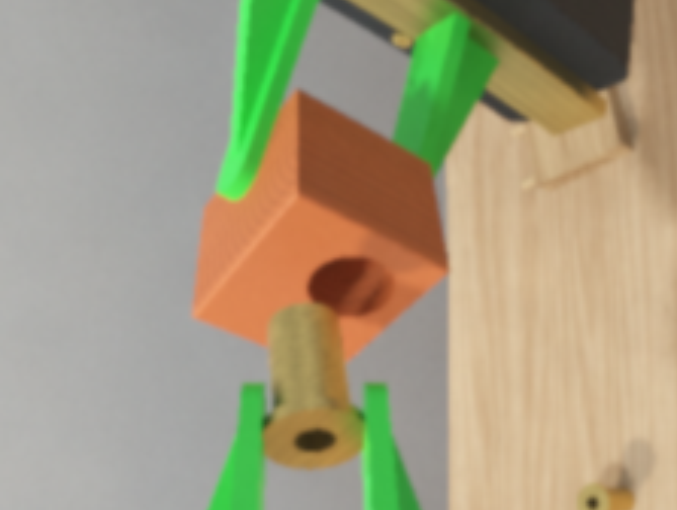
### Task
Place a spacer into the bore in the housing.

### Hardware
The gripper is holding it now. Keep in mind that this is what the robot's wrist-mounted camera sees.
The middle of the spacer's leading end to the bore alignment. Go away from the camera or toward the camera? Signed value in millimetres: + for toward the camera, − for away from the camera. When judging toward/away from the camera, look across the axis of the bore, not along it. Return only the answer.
-3.6
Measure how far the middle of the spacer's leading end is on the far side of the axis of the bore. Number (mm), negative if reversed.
-3.6
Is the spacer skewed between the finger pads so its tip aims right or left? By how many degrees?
left, 4.7 deg
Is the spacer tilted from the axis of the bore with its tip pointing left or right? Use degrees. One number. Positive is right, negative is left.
-3.7
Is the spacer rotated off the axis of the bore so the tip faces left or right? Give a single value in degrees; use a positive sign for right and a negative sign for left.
-3.7
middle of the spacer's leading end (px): (303, 327)
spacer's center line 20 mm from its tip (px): (313, 431)
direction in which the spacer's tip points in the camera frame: [-0.09, -0.83, 0.56]
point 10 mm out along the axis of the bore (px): (354, 331)
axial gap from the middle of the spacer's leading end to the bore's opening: 11.9 mm
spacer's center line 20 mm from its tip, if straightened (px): (305, 431)
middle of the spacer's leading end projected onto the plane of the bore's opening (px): (303, 275)
